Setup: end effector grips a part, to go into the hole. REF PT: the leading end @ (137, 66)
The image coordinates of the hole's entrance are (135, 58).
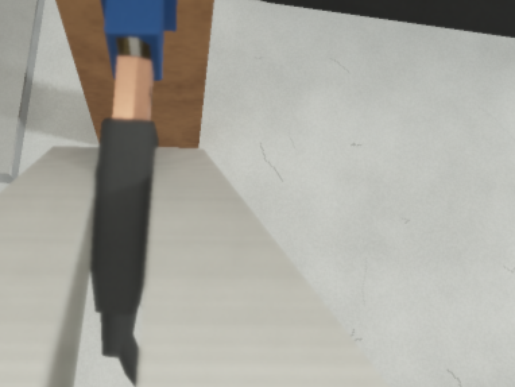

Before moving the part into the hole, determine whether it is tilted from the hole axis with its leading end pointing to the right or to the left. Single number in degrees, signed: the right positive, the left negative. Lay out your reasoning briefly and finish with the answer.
Leading end at (137, 66)
30 mm back along its center line: (120, 283)
If it were straight, that would be at (125, 282)
The difference has a component of 4.5 px to the left
At about 7.65 px/mm, that's 4.5 / 7.65 = 0.6 mm
Its back end leans asin(0.6 / 30) = 1° that way, so its leading end points to the right
So: +1
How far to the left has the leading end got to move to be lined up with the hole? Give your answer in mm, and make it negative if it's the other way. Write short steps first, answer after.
Leading end at (137, 66), hole at (135, 58)
Gap along the axis ≈ 1.6 mm
Pushed straight in, it lands at (137, 56)
Its miss has a component of 2.4 px to the right
Scale that way ≈ 6.81 px/mm
Offset = 2.4 / 6.81 = 0.4 mm
So: +0.4
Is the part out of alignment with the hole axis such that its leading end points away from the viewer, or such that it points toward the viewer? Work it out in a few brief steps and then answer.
If it were straight, the part would be seen about 66° from end-on
It's seen about 78° from end-on
Its back end leans 78 - 66 = 12° away from the viewer, so its leading end points toward the viewer
So: Toward
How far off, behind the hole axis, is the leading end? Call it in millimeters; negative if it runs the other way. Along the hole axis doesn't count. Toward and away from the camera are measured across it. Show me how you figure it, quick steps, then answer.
Leading end at (137, 66), hole at (135, 58)
Gap along the axis ≈ 1.6 mm
Pushed straight in, it lands at (137, 56)
Its miss has a component of 2.8 px toward the viewer
Scale that way ≈ 2.81 px/mm
Offset = 2.8 / 2.81 = 1.0 mm
So: -1.0
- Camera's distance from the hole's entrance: 10.6 cm
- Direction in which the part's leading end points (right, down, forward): [0.06, -0.97, 0.25]
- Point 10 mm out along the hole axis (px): (131, 123)
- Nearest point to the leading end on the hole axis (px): (134, 68)
